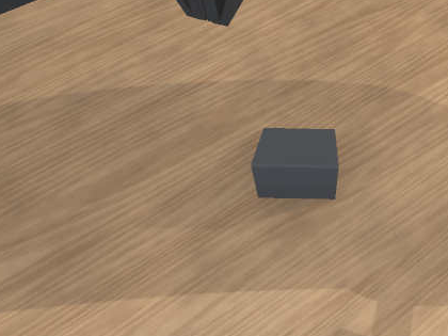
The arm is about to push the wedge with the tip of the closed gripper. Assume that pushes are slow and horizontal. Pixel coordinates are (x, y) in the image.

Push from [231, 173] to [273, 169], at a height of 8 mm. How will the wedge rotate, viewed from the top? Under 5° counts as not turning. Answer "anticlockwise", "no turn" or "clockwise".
no turn

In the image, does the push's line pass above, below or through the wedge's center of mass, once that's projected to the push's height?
Through it

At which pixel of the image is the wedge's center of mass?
[297, 162]

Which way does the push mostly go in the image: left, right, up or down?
right
